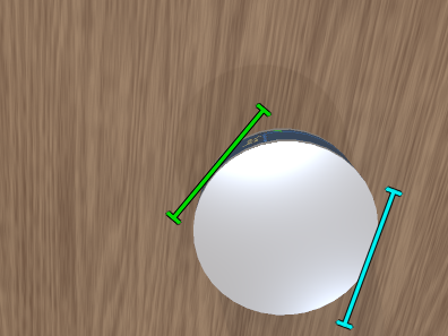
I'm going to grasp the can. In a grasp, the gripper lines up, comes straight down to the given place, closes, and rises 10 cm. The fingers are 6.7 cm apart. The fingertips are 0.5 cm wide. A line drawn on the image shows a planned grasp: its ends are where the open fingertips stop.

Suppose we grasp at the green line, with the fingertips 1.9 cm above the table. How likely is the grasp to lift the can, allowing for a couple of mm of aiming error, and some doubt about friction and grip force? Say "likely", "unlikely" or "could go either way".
unlikely
